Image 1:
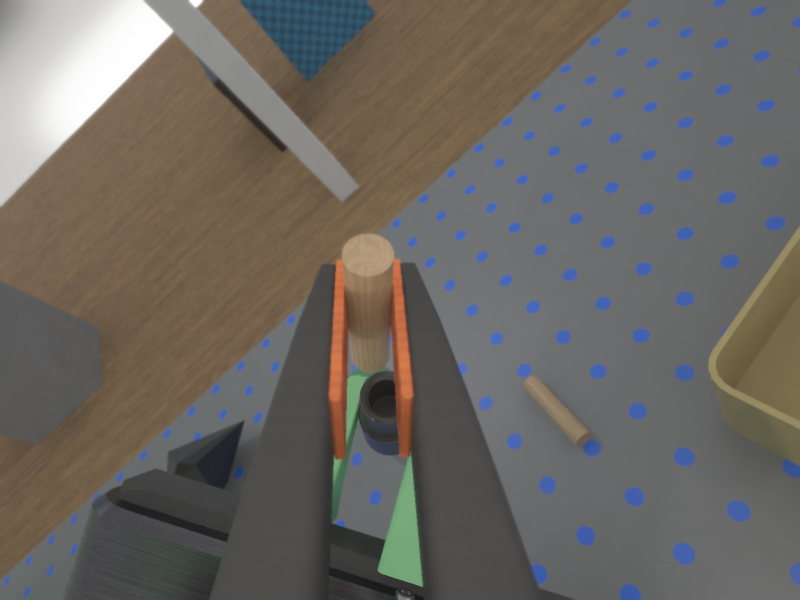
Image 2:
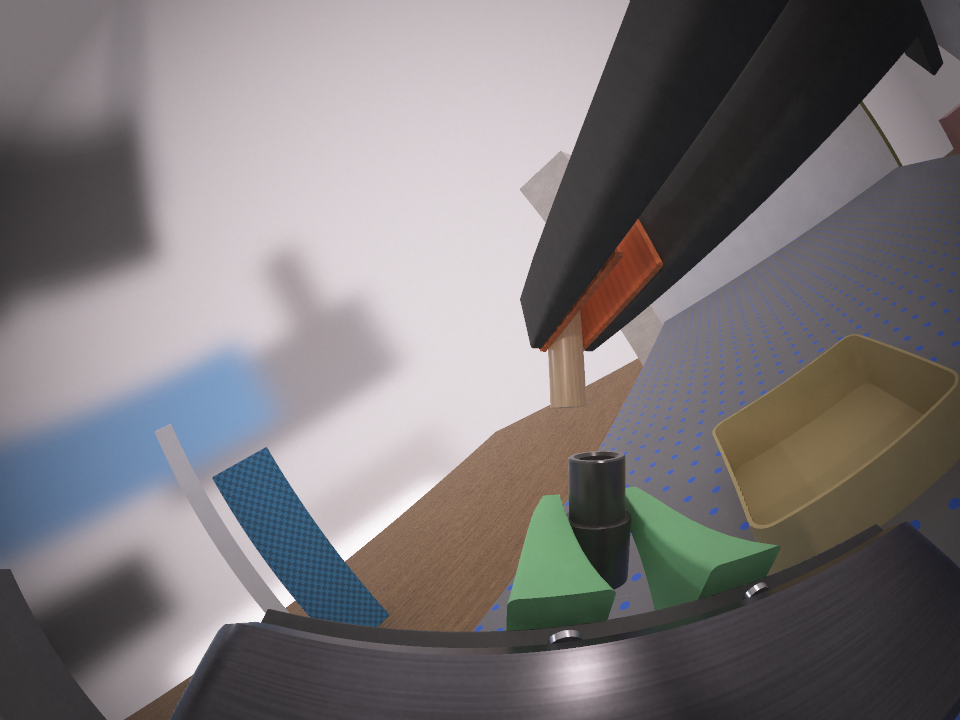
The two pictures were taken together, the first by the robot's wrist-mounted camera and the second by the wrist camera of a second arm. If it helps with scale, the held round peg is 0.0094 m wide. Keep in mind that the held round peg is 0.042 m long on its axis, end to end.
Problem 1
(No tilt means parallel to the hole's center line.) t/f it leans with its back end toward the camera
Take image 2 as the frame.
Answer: false

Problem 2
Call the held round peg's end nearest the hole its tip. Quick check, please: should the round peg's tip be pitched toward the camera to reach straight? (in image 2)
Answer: No

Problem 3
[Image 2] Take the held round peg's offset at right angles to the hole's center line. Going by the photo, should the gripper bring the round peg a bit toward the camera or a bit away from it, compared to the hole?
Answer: A bit toward the camera, 4.0 mm.

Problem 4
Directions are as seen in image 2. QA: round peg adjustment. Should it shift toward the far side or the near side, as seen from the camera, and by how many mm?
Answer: Near side, 4.0 mm

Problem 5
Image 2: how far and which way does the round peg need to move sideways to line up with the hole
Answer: 6.7 mm right

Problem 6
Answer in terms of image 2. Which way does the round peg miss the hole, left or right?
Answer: left
